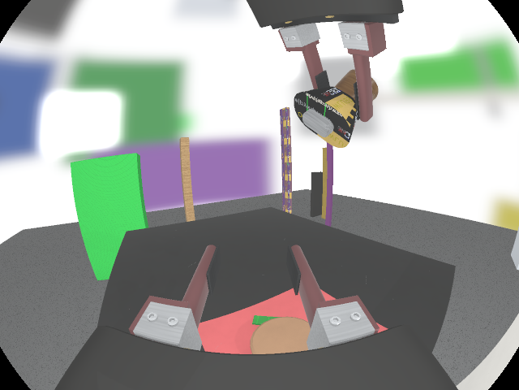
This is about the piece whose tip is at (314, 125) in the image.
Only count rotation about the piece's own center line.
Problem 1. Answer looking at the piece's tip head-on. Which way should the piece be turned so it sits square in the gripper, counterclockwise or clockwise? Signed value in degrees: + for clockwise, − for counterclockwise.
-19
